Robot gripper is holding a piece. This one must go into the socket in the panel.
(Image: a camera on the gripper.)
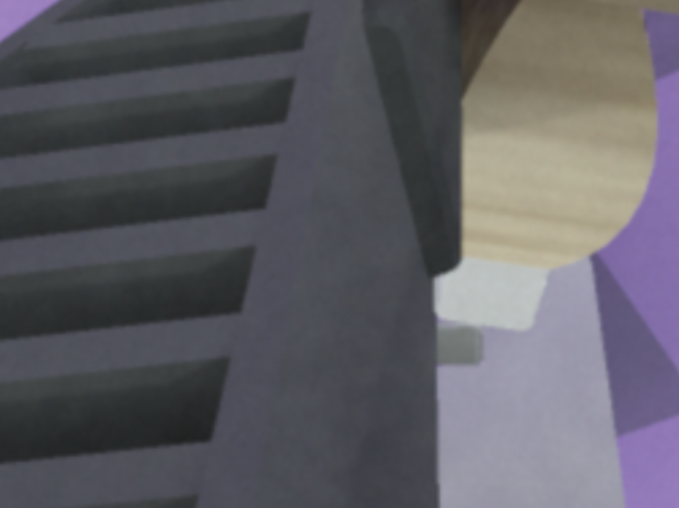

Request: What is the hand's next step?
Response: Swing the piece's back end 11° to the left, pivoting on its tip. Move the piece 3 mm to the left and 4 mm further from the camera. Then guide it straight in.

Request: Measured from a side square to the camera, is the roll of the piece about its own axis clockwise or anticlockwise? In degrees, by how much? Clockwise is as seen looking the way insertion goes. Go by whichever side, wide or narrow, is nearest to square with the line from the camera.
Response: 14° anticlockwise

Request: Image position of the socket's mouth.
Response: (434, 343)

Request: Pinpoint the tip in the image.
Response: (482, 306)

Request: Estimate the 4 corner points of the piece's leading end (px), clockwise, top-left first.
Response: (434, 281), (529, 295), (531, 332), (434, 318)

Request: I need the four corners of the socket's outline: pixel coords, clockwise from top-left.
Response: (388, 325), (481, 323), (483, 362), (387, 363)

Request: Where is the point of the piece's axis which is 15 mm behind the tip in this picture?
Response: (529, 144)

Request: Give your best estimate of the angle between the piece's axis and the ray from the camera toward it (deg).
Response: 43

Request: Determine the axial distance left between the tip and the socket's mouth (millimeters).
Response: 9

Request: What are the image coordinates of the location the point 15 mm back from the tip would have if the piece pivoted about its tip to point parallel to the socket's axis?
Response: (486, 143)

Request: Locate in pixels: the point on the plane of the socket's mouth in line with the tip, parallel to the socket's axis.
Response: (480, 393)
